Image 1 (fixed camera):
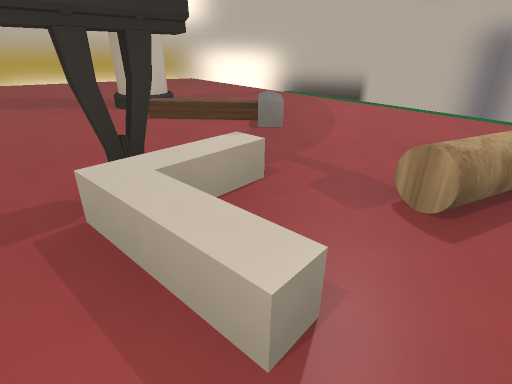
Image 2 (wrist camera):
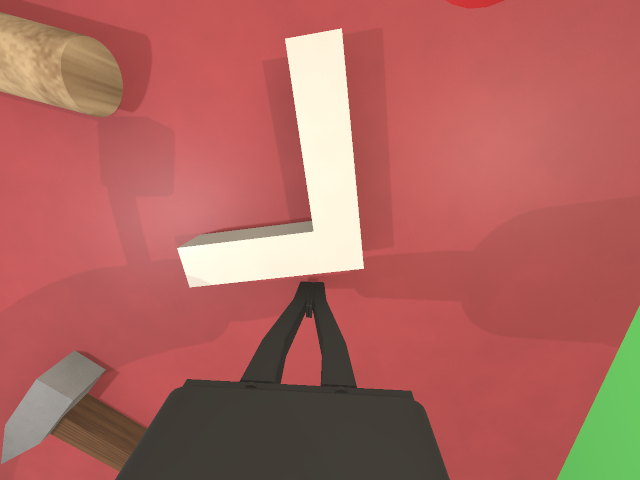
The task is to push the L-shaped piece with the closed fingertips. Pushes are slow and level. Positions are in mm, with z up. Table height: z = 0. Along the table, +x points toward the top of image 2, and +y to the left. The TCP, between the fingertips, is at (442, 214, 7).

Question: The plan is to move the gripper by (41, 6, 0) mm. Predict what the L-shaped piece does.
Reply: It slides along with almost no turn.

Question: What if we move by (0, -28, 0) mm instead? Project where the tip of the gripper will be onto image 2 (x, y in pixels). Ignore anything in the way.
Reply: (351, 288)

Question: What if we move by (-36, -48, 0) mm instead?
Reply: (375, 331)
